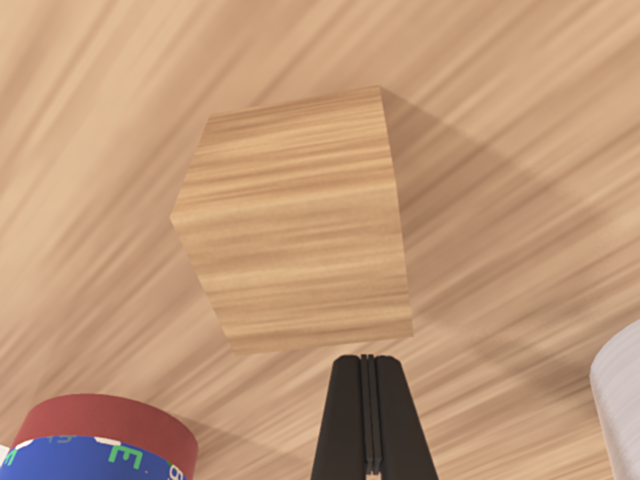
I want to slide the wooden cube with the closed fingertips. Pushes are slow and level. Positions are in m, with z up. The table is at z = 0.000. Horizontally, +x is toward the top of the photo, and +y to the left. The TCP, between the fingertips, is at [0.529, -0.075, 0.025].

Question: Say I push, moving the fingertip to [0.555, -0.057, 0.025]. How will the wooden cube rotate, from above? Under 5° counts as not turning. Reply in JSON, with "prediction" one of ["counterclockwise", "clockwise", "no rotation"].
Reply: {"prediction": "clockwise"}

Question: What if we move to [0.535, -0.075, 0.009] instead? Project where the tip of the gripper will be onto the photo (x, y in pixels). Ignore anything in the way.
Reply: [364, 294]

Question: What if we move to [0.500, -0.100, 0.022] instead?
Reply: [451, 422]

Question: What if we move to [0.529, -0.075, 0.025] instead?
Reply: [367, 361]

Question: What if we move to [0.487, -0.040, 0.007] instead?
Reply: [241, 396]

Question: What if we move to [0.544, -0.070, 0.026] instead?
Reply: [345, 322]
